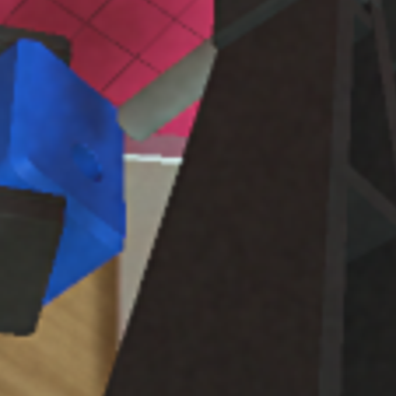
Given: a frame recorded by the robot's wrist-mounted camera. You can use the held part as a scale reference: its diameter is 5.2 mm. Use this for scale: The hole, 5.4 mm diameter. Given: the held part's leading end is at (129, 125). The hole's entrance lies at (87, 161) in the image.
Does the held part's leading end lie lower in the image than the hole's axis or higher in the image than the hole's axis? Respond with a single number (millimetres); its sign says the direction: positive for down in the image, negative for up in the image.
-0.5

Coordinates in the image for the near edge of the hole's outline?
(79, 167)

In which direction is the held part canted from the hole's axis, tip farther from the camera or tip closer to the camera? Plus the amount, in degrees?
4 degrees farther

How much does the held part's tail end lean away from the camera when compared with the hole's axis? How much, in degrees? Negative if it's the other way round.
-4

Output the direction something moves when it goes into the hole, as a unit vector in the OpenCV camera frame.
[-0.76, 0.57, 0.31]

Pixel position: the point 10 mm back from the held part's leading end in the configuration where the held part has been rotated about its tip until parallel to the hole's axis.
(190, 80)

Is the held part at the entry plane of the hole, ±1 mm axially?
no

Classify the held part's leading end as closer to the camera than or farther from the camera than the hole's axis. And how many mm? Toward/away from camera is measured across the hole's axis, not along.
1.0 mm closer

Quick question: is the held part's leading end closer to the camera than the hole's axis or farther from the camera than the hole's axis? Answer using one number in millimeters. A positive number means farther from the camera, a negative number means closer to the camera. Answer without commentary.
-1.0

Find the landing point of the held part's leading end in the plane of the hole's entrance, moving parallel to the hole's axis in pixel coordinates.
(81, 160)

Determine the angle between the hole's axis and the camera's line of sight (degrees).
64

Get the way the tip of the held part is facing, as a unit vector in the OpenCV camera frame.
[-0.73, 0.57, 0.38]

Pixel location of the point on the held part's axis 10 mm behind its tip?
(187, 80)
